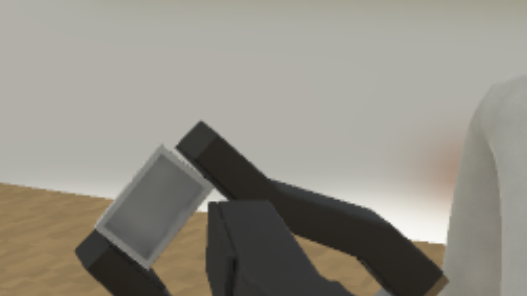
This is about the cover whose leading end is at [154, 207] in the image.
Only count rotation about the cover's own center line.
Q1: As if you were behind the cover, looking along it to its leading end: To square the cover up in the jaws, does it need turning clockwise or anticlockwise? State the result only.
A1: Anticlockwise
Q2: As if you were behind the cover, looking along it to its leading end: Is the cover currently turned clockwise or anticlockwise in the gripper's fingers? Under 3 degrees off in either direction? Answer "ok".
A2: Clockwise
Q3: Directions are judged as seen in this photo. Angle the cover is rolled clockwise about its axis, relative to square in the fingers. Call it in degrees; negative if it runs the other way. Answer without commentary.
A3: -6
